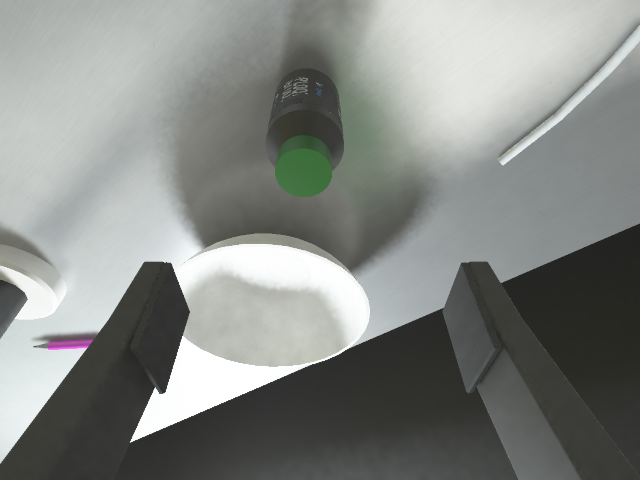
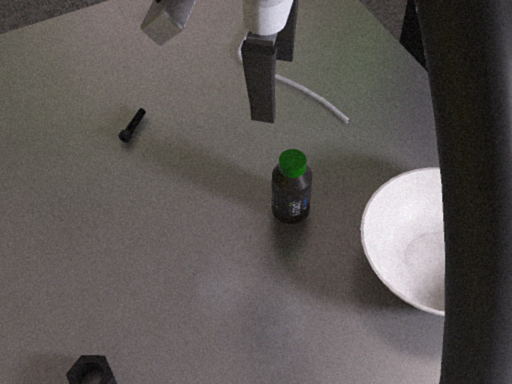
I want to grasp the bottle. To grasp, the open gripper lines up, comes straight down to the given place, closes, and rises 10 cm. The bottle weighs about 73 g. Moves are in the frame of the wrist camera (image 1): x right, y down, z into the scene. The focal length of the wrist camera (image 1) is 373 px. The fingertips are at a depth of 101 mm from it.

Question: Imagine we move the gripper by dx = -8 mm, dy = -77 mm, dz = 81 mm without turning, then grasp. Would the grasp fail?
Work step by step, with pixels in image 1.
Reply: Open fingertips: (226, 107) and (376, 108)
Their height above the table: 64 mm
Way in: clear.
The fingers overlap it by 21 mm from their tips.
They meet a corner or a slope.
That's too steep for friction to hold.
Answer: Yes

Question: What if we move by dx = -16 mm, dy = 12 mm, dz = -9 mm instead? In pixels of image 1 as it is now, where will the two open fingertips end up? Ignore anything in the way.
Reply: (104, 342) and (398, 342)

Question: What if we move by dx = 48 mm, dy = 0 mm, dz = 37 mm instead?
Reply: (348, 275) and (544, 275)

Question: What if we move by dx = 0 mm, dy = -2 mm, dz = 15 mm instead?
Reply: (200, 273) and (433, 273)

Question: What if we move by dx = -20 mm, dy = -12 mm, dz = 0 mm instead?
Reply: (106, 243) and (375, 243)

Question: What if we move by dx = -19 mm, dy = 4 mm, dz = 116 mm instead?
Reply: (222, 269) and (347, 269)

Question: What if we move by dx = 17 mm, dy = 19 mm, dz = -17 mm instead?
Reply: (230, 381) and (553, 380)

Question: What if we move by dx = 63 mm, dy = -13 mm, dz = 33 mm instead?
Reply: (390, 238) and (591, 239)

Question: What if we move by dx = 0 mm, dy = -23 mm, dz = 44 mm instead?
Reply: (223, 214) and (411, 215)
